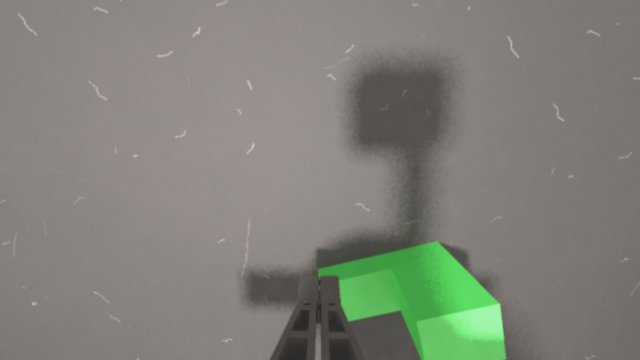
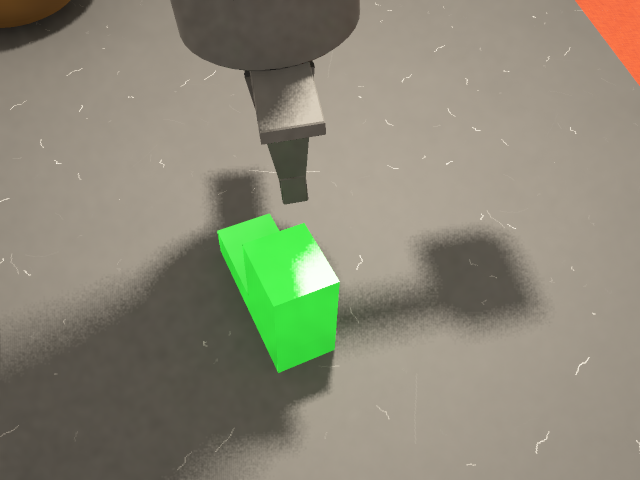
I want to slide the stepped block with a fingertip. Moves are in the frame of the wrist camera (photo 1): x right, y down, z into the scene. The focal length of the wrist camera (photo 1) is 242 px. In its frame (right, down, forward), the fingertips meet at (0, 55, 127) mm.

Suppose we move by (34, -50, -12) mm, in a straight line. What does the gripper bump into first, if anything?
Nothing

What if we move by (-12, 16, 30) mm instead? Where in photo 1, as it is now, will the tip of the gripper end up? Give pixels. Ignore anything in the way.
(300, 289)
